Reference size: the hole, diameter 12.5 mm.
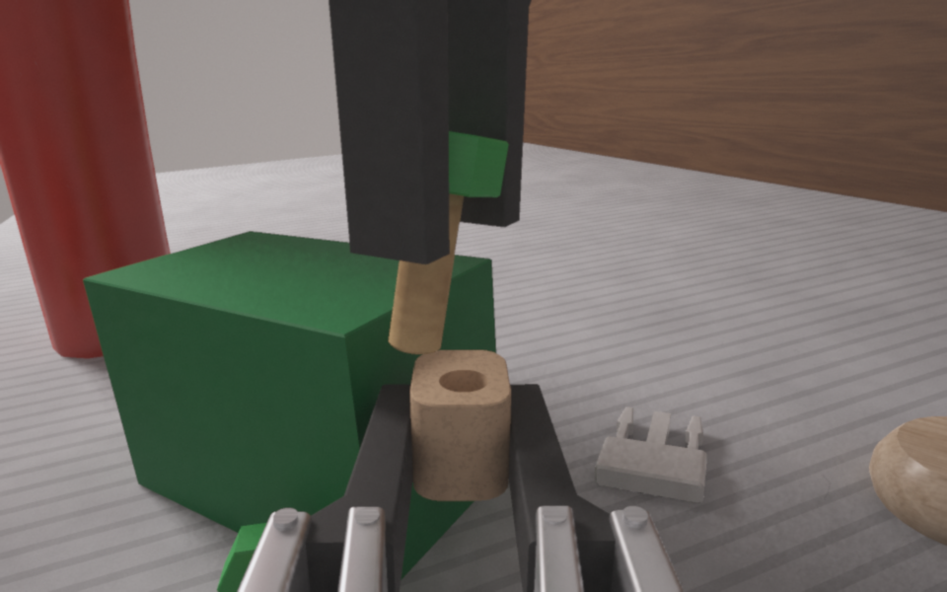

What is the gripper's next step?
Tilt the gripped component's tail end 9.0° to the left and 5.5° nearer to the camera, pivoting on its tip. Move the gripped component 11.9 mm to the right and 6.4 mm further from the camera. Then slide it straight in.
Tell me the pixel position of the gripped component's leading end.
(414, 346)
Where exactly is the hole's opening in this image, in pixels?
(463, 380)
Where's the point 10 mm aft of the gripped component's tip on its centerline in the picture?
(420, 305)
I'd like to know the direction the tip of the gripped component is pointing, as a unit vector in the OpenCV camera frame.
[-0.15, 0.96, 0.23]
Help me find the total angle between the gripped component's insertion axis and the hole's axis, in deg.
10.6°
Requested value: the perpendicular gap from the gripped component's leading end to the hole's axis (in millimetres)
13.5 mm
